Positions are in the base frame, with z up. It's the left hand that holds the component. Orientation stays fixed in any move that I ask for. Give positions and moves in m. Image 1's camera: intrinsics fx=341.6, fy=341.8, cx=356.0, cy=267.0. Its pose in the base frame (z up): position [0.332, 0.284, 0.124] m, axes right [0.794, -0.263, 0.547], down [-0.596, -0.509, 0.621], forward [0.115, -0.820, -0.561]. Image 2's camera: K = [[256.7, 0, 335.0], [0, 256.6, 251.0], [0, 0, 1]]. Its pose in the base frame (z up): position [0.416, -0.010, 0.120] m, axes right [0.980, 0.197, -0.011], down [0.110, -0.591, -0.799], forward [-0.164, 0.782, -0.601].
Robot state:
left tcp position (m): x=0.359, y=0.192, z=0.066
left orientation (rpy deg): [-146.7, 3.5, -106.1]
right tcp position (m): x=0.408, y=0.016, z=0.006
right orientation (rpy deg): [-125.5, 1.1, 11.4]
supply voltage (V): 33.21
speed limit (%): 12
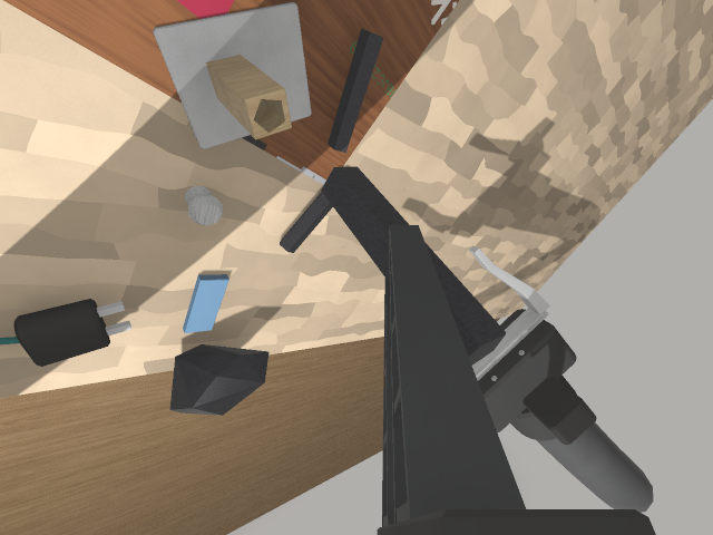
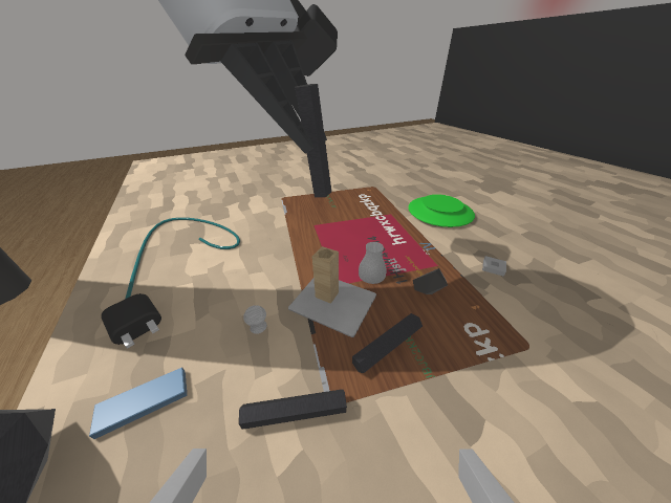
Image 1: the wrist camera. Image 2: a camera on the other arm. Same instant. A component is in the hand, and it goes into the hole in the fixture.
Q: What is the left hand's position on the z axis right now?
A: 0.066 m
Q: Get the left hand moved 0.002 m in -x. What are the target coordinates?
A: x=0.357, y=0.192, z=0.066
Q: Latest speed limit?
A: 12%
